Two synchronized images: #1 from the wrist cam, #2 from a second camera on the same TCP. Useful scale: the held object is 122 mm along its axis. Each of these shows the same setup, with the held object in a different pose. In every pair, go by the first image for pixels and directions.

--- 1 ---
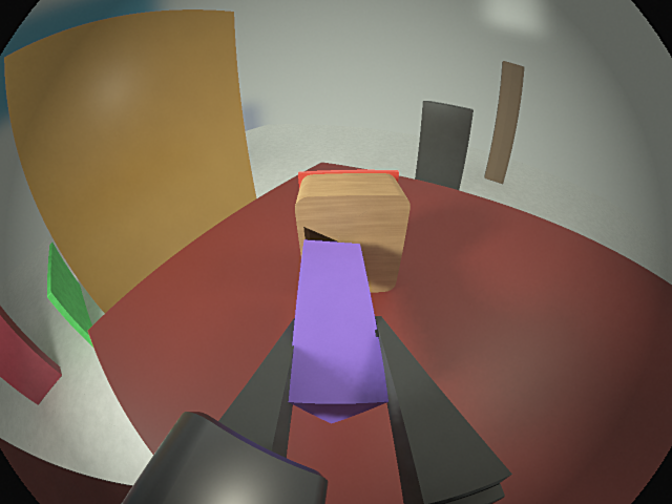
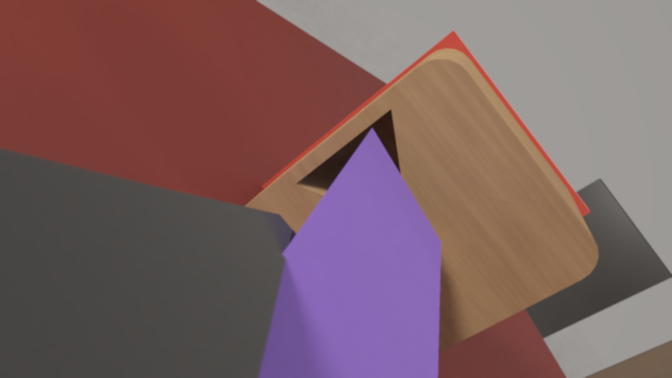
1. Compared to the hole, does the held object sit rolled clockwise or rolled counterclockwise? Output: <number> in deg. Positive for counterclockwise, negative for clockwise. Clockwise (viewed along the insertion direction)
22

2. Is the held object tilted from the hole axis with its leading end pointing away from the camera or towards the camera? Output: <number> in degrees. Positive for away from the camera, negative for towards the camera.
3

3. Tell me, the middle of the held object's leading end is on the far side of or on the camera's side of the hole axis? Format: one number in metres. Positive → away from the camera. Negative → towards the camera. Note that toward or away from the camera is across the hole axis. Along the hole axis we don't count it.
-0.001
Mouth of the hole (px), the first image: (321, 248)
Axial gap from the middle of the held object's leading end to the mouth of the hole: 0.010 m

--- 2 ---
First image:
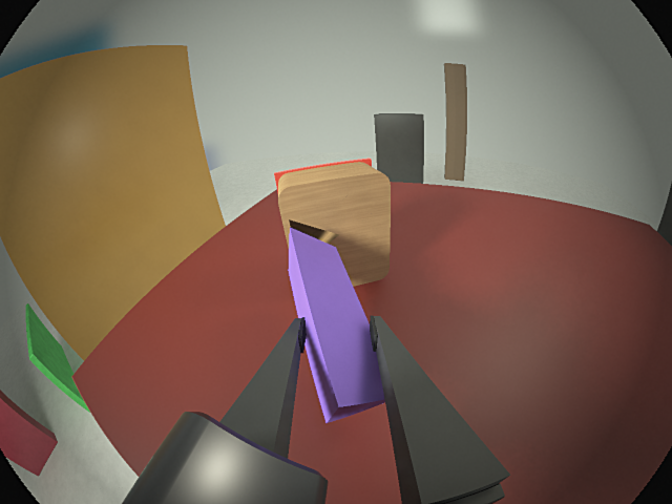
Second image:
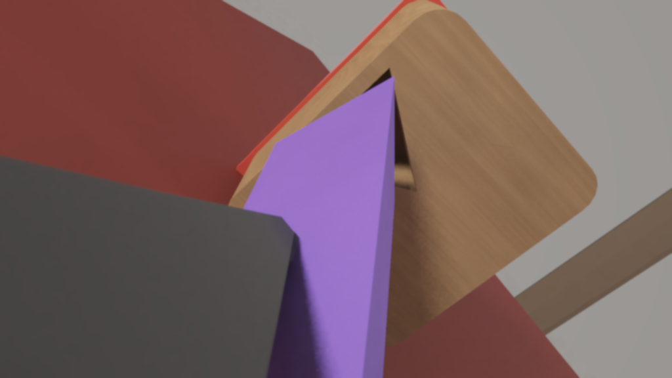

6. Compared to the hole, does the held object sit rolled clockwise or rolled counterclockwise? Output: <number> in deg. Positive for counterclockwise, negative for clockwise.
-12

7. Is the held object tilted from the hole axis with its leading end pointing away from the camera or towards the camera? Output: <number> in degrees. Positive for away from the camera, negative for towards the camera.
-11

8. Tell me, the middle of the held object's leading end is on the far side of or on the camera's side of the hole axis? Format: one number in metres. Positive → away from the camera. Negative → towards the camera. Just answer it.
0.001
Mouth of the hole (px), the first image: (309, 240)
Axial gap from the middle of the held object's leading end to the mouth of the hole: 0.010 m

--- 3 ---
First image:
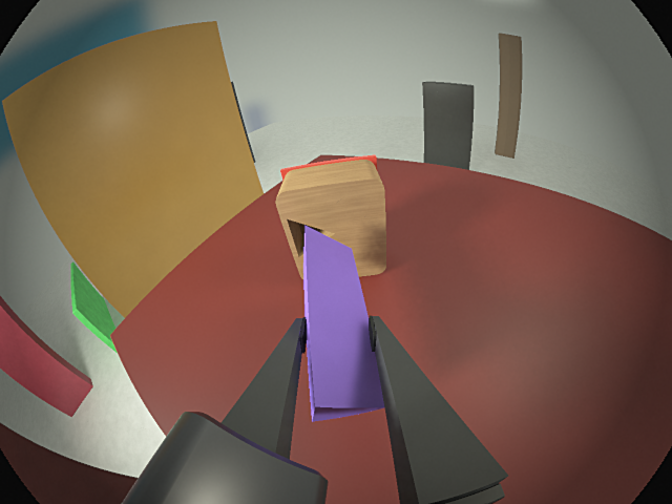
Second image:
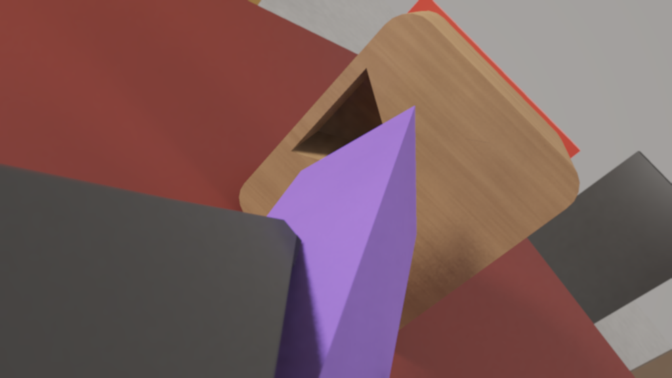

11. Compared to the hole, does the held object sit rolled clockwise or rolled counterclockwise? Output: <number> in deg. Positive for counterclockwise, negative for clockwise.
-15

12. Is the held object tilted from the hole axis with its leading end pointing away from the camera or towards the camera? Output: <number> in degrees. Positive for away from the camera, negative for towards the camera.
0

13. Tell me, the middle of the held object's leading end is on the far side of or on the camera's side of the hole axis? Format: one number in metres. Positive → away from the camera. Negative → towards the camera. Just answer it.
-0.010
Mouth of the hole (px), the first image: (306, 237)
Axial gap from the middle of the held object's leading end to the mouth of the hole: 0.026 m

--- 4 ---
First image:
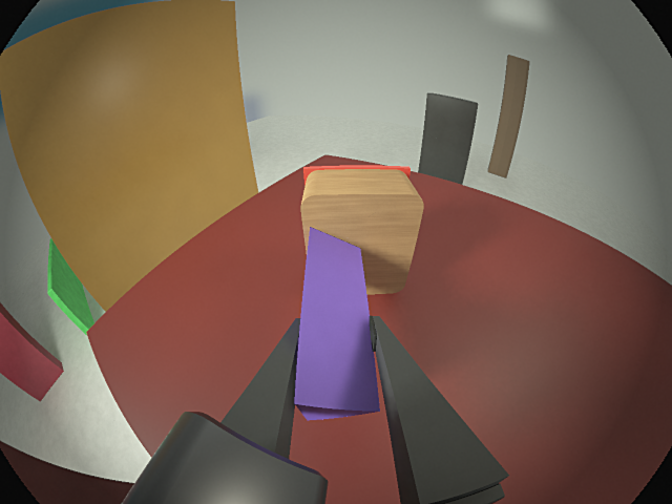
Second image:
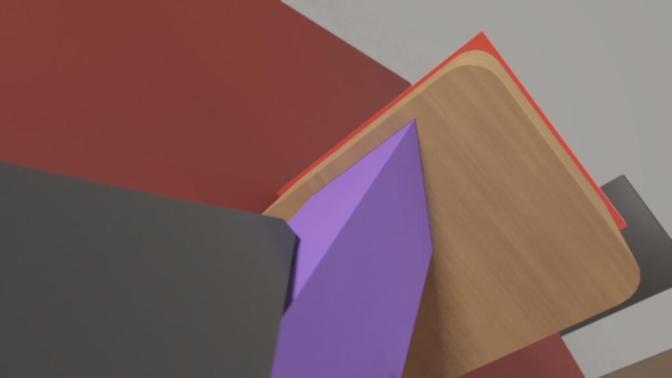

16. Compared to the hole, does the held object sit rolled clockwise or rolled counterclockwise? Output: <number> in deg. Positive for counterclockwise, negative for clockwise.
0

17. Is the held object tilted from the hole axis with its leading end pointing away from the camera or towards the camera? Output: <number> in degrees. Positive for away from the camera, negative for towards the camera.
0

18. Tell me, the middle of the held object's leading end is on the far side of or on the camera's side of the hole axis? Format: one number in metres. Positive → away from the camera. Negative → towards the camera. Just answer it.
0.000
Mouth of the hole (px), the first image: (328, 248)
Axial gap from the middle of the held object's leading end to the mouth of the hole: 0.000 m

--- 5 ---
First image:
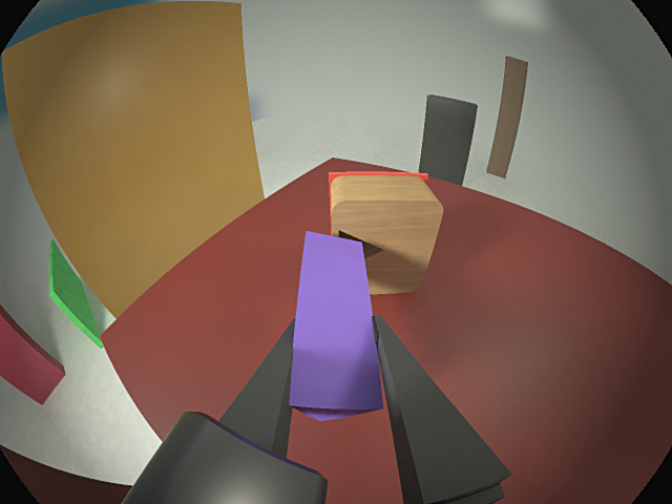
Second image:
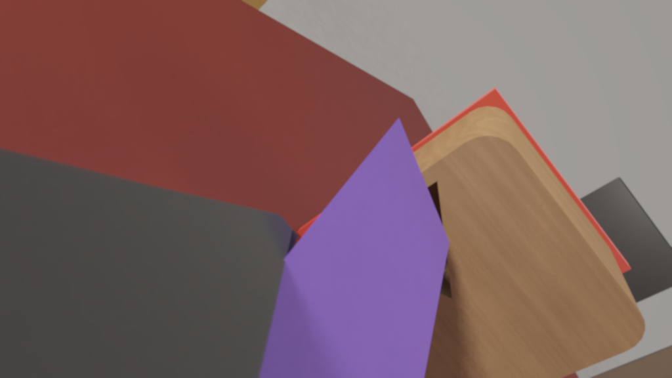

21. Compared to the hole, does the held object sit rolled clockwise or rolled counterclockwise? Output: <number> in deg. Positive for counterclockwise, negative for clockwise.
14

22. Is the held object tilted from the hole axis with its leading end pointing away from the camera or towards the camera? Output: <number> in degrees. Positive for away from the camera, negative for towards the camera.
0

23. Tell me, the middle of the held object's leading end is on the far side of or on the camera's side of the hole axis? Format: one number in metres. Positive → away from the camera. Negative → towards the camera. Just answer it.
-0.010
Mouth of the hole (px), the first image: (354, 251)
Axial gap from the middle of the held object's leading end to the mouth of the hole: 0.007 m
